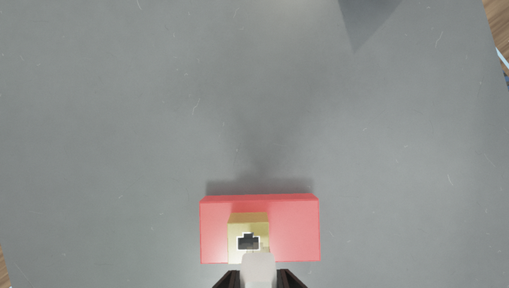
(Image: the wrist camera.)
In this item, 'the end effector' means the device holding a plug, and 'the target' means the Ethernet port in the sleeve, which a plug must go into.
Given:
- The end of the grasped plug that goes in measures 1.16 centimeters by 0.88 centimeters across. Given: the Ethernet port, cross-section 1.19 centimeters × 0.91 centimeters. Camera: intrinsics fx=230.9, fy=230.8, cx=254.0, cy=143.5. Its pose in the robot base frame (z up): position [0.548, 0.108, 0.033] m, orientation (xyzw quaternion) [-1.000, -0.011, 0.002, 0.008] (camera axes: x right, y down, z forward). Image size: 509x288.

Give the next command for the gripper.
Move the plug 5.5 mm left. Then slide it straight in.

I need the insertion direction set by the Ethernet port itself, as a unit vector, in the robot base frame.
[0.00, 0.00, -1.00]

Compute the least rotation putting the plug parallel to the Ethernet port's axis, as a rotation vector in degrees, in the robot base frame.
[0, 1, 0]

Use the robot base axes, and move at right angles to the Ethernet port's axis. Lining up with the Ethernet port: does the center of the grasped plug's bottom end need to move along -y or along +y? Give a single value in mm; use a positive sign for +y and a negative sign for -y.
0.0

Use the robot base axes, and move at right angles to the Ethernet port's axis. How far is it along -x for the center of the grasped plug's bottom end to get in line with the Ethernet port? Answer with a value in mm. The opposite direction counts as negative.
5.5
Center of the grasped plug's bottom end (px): (258, 253)
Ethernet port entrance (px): (248, 243)
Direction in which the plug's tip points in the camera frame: [0.02, 0.01, 1.00]
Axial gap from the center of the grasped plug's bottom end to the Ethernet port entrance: 11.5 mm
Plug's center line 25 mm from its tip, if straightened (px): (259, 281)
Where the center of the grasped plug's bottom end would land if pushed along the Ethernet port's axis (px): (258, 243)
